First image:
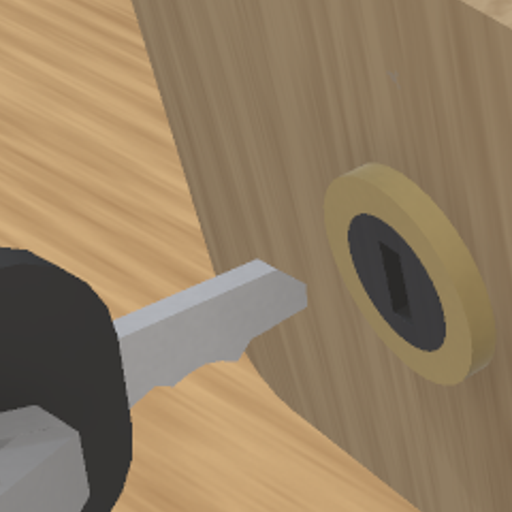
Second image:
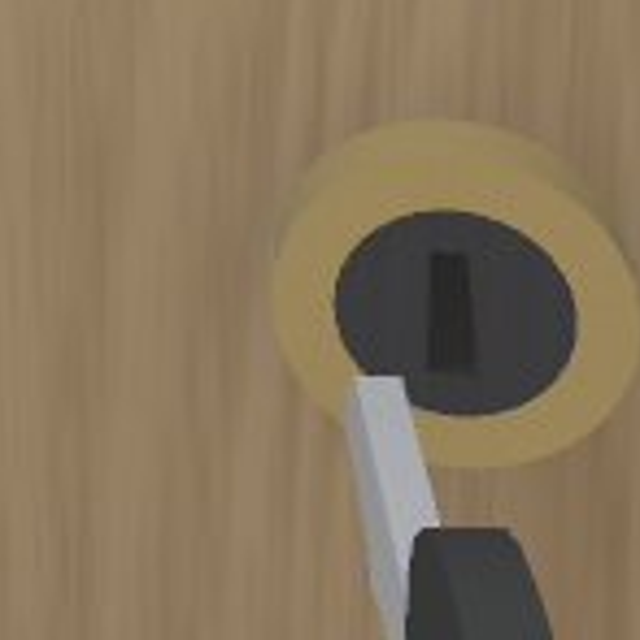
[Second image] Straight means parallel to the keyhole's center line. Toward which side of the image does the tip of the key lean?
Left

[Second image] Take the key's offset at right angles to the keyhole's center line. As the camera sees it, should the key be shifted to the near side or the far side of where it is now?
the far side

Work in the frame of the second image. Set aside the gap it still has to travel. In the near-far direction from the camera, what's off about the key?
It's too near the camera.

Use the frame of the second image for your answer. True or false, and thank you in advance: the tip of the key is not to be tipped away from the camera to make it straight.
True

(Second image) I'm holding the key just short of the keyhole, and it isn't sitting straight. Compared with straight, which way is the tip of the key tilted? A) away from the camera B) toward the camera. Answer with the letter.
A

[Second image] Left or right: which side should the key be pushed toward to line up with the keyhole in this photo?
right

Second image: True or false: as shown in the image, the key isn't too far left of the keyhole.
False
